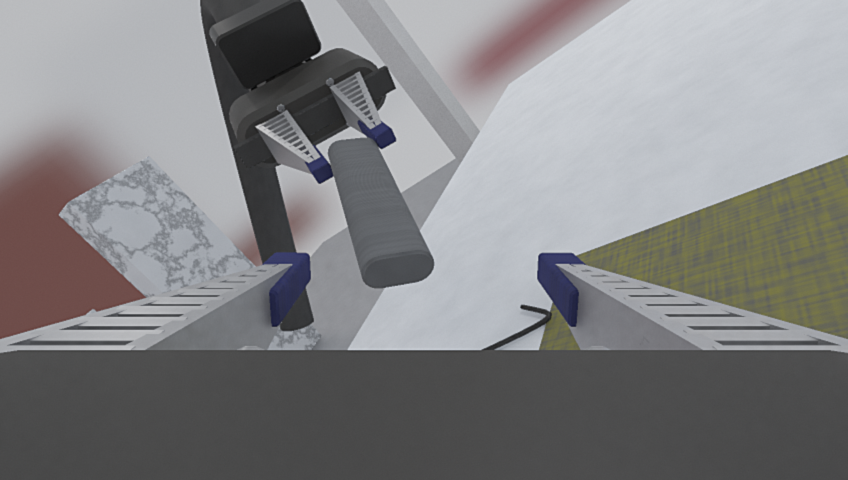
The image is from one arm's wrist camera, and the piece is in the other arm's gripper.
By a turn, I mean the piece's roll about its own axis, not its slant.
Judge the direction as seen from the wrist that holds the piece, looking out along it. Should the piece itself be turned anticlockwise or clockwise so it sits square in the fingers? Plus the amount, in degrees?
clockwise, 20°
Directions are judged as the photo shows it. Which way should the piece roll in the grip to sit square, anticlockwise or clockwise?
anticlockwise
